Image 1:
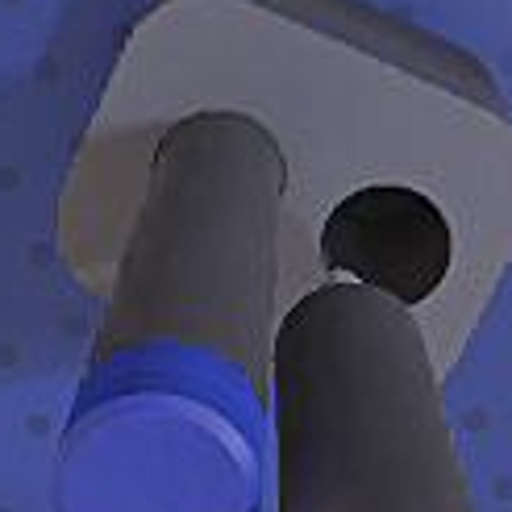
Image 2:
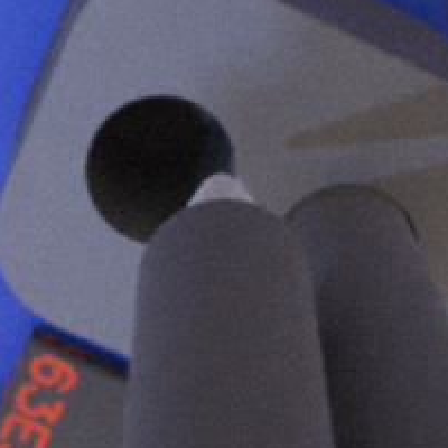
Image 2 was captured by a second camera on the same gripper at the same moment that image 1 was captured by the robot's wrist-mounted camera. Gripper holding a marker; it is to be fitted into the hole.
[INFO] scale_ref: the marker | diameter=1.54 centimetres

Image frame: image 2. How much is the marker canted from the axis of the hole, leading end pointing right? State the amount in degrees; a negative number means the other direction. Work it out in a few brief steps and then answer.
Leading end at (221,171)
50 mm back along its center line: (225,366)
If it were straight, that would be at (246,339)
The difference has a component of 19.7 px left
At about 12.47 px/mm, that's 19.7 / 12.47 = 1.6 mm
Its rear end leans asin(1.6 / 50) = 2° that way, so its leading end points right
=> 2
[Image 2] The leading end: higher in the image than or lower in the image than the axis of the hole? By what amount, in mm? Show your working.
Leading end at (221,171), hole at (160,171)
Gap along the axis ≈ 4.6 mm
Pushed straight in, it lands at (219,160)
Its miss has a component of 11.4 px up in the image
Scale that way ≈ 9.33 px/mm
Offset = 11.4 / 9.33 = 1.2 mm
=> Higher, 1.2 mm
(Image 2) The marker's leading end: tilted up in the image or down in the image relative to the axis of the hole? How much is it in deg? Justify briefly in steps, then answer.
Leading end at (221,171)
50 mm back along its center line: (225,366)
If it were straight, that would be at (246,339)
The difference has a component of 26.4 px down in the image
At about 11.82 px/mm, that's 26.4 / 11.82 = 2.2 mm
Its rear end leans asin(2.2 / 50) = 3° that way, so its leading end points up in the image
=> Up, 3°
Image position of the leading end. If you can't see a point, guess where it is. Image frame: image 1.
(335,269)
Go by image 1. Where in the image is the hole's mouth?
(385,248)
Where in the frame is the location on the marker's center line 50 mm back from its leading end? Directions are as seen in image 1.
(359,418)
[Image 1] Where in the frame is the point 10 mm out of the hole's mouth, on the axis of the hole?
(389,274)
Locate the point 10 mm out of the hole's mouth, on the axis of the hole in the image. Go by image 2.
(161,198)
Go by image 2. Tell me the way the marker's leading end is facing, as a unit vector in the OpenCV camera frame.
[0.03, -0.54, 0.84]
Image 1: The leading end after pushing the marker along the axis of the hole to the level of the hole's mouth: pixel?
(334,258)
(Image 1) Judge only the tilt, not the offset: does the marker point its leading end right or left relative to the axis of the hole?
Left
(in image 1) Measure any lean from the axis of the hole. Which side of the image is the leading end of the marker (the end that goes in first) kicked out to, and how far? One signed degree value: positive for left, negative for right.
2°
